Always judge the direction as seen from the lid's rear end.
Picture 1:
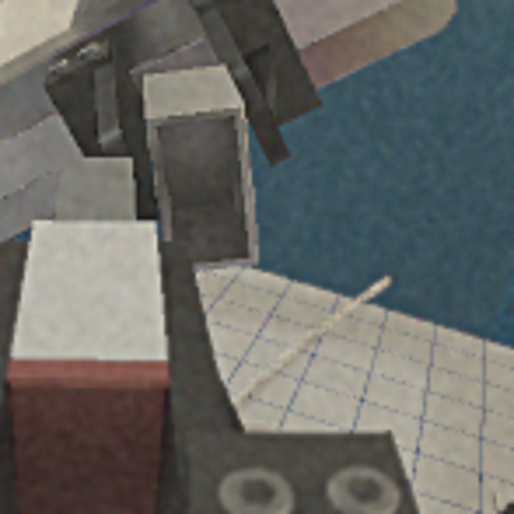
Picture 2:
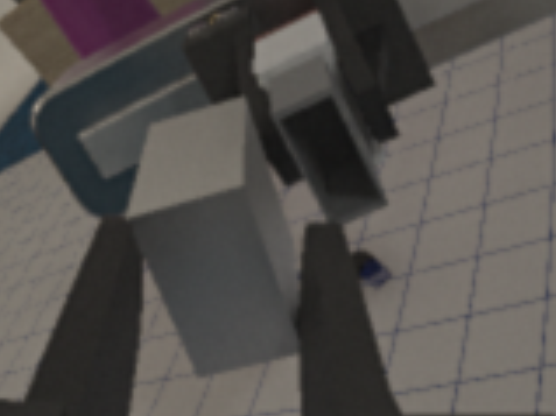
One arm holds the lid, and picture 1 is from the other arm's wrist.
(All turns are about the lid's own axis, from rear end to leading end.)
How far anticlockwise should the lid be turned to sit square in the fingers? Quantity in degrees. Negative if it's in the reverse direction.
-20
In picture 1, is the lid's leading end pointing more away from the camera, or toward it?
toward
